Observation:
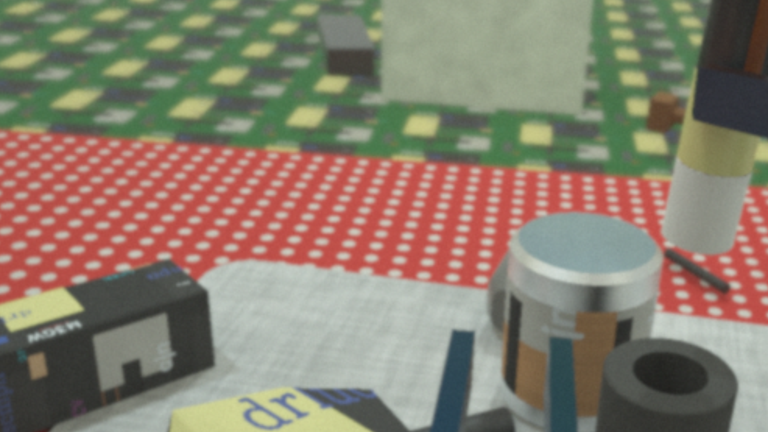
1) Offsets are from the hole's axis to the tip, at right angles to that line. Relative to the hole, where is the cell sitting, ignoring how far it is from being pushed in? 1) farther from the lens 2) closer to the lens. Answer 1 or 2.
1
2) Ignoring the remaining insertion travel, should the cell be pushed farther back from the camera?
No.
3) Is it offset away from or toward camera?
Away
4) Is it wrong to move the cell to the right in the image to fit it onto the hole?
Yes
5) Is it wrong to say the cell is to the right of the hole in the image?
No
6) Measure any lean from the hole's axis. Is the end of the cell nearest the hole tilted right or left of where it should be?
left
